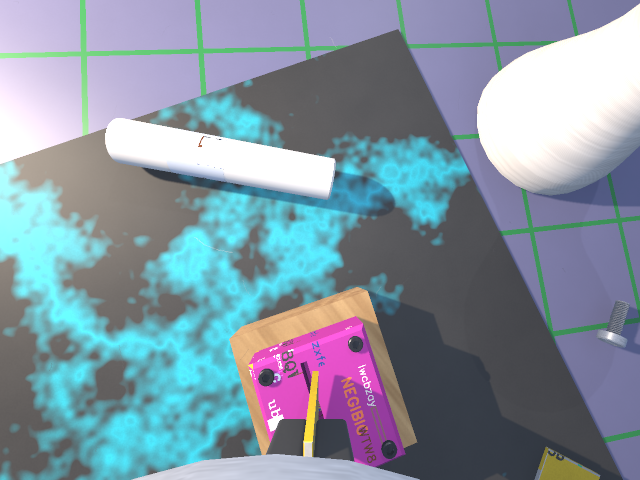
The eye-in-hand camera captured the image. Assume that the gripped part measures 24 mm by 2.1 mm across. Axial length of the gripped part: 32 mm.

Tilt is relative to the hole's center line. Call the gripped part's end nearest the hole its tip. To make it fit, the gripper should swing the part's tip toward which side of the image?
Left
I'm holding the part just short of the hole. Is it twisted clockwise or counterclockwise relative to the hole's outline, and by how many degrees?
Clockwise, 18 degrees.
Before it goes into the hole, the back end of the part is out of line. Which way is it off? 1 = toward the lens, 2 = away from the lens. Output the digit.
2
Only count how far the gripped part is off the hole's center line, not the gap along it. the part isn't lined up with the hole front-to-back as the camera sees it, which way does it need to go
forward, toward the camera
